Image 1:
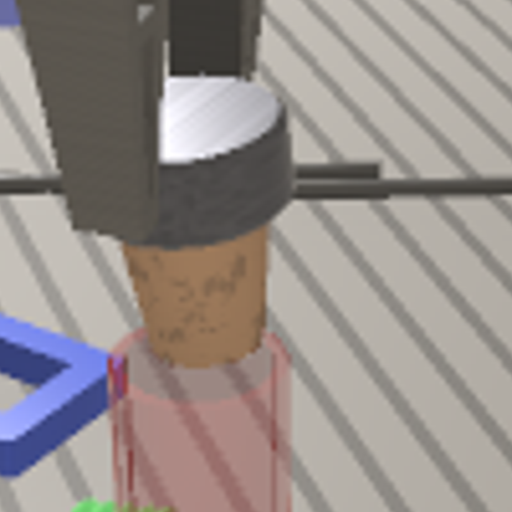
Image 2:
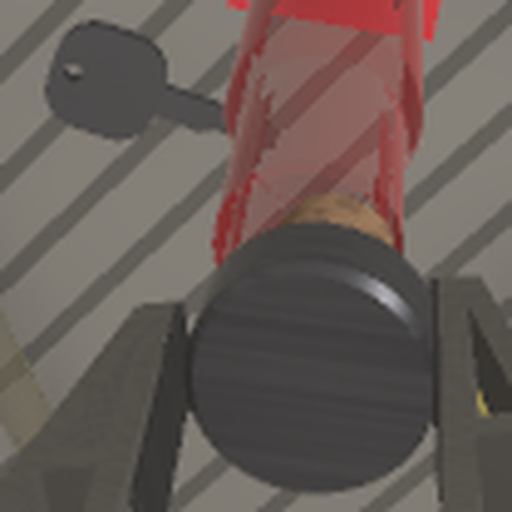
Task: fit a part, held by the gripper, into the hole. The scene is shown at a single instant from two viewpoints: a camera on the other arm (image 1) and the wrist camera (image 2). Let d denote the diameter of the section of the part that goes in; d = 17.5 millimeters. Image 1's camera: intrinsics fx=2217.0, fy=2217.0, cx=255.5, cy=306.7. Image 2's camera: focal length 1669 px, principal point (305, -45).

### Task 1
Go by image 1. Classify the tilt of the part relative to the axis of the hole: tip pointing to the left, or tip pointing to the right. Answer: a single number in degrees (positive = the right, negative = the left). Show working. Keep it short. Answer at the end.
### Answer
Tip at (207, 337)
20 mm back along its center line: (188, 188)
If it were straight, that would be at (203, 187)
The difference has a component of 14.4 px to the left
At about 8.75 px/mm, that's 14.4 / 8.75 = 1.6 mm
Its rear end leans asin(1.6 / 20) = 5° that way, so its tip points to the right
Answer: 5
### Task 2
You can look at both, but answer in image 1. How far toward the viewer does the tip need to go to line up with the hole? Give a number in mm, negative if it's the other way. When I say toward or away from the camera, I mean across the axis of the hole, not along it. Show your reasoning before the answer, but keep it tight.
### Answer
Image 1: tip at (207, 337), hole at (198, 361)
Image 2: tip at (334, 251), hole at (307, 246)
Let g be the gap along the axis, d the offset away from image 1's camera, and s the offset to the right in image 1
s ≈ 1.2 mm
In image 1 it looks 2.8 mm out along the axis: 0.85 g + 0.52 d = 2.8
In image 2 it looks 3.0 mm across the axis (right is positive): 0.81 d + 0.58 s = 3.0
Solving: g = 1.6 mm, d = 2.8 mm
Answer: 2.8
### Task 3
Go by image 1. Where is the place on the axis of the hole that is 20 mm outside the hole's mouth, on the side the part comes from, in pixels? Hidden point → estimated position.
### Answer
(193, 211)
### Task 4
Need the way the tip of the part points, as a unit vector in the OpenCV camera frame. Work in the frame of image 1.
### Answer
[0.10, 0.86, 0.50]
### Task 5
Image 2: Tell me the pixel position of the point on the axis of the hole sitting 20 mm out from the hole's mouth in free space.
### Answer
(295, 346)
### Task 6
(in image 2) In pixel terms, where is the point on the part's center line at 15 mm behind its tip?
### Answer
(322, 315)
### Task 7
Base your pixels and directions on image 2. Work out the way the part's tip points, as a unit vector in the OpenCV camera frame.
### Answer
[0.10, -0.26, 0.96]
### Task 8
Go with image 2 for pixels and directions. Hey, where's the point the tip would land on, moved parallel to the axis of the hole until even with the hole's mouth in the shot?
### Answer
(334, 244)
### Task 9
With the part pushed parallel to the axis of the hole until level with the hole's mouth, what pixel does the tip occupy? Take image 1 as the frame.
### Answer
(208, 349)
